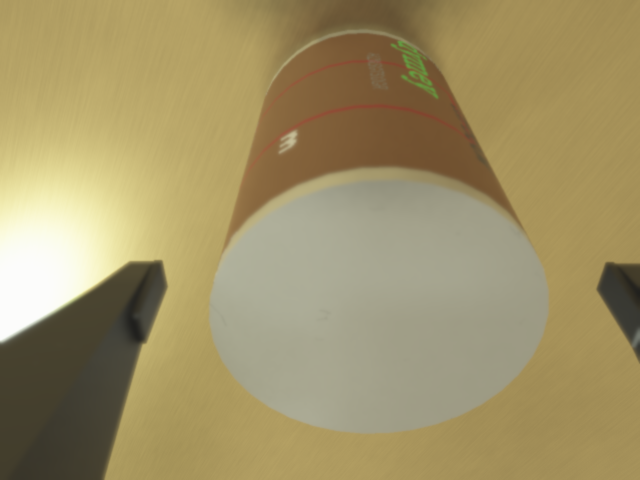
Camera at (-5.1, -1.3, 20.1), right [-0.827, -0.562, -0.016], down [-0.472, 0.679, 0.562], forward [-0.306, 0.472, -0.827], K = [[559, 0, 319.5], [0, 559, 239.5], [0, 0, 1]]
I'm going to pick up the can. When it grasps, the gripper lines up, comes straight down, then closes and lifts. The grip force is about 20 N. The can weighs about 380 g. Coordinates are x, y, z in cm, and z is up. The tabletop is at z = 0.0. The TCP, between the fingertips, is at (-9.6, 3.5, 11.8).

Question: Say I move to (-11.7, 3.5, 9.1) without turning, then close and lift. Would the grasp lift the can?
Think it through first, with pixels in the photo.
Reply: Open fingertips: (270, 244) and (612, 245)
Their height above the table: 9.1 cm
Way in: a finger hits the can at (260, 285).
Answer: No

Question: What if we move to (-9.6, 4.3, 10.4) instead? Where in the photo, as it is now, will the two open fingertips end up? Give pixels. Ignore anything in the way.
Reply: (165, 259) and (546, 261)
